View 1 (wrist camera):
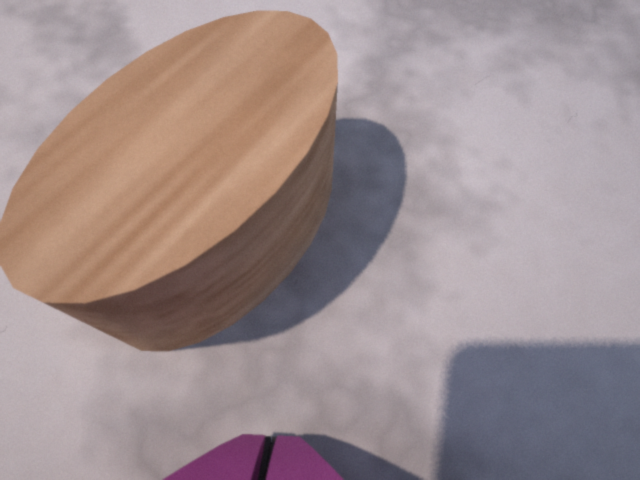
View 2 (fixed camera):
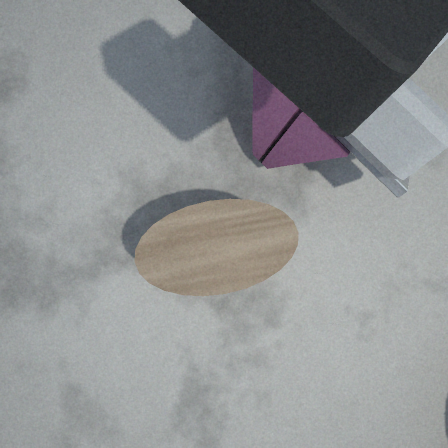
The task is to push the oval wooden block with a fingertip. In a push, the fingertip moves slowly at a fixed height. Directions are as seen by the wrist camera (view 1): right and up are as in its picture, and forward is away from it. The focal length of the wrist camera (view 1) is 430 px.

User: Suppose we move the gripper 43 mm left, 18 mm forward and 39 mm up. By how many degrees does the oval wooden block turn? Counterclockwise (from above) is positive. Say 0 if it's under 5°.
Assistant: -34

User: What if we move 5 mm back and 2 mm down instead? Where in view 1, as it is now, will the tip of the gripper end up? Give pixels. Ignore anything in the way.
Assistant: [269, 468]

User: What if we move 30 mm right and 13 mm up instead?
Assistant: [405, 390]

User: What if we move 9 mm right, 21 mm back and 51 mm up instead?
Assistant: [310, 212]
